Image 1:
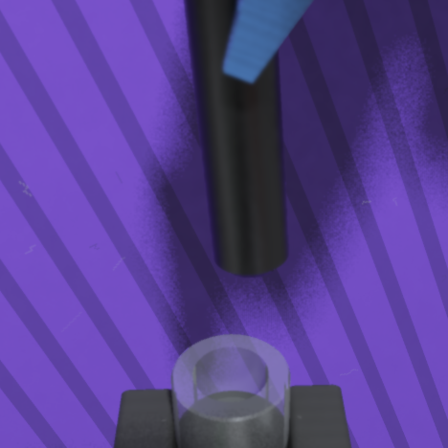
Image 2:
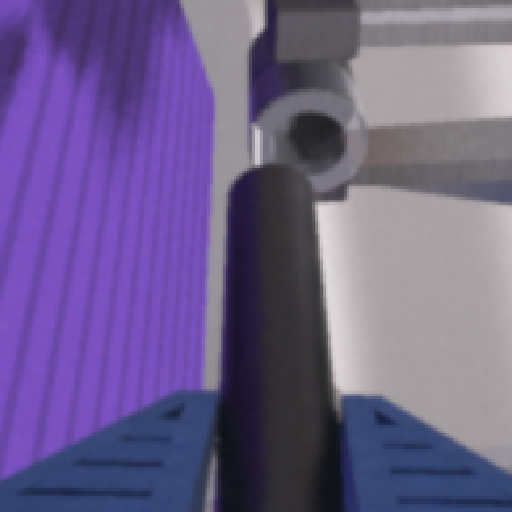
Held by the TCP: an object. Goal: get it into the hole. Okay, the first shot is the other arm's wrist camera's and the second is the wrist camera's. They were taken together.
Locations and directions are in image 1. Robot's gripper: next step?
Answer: Tilt the object's back end 4° to the right, pivoting on its tip. Shift the object 4.0 mm to the left and 7.1 mm nearer to the camera. Then push it straight in.
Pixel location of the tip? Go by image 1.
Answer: [251, 261]
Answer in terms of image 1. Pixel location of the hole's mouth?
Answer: [230, 373]
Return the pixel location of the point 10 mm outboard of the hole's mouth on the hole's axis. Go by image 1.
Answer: [229, 328]
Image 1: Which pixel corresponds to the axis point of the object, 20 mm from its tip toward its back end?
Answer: [243, 156]
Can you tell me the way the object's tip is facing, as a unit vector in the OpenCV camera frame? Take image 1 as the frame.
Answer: [0.08, 0.88, 0.46]
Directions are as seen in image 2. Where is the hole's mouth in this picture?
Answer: [308, 144]
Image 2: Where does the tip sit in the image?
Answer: [271, 190]
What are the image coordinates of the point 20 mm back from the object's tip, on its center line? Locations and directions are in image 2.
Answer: [274, 295]
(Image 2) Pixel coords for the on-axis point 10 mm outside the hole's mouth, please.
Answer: [313, 178]
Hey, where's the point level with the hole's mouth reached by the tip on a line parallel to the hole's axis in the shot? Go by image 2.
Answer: [268, 123]
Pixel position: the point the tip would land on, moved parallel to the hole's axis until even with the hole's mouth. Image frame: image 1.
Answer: [252, 344]
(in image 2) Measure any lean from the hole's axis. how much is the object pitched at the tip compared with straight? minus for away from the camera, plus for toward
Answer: +4°
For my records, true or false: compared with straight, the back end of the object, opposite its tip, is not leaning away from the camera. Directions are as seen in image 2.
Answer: False
